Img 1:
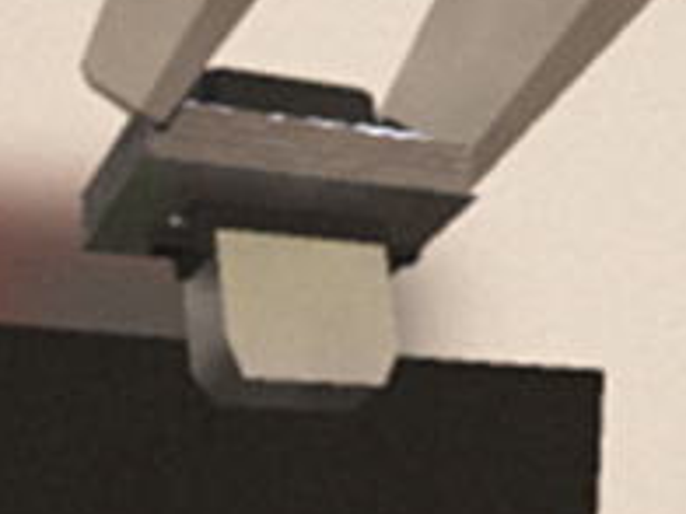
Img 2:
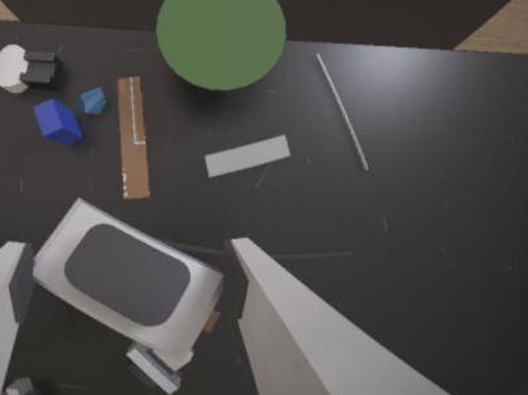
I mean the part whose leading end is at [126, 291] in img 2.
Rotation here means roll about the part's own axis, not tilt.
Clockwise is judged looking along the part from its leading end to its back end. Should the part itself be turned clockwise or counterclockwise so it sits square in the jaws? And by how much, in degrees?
Clockwise, 31°

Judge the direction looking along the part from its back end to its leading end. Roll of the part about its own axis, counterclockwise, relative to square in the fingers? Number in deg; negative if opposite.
-31

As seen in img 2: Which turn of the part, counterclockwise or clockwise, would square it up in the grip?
Counterclockwise

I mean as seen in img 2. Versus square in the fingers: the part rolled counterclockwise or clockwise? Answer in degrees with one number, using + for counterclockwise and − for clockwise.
-31
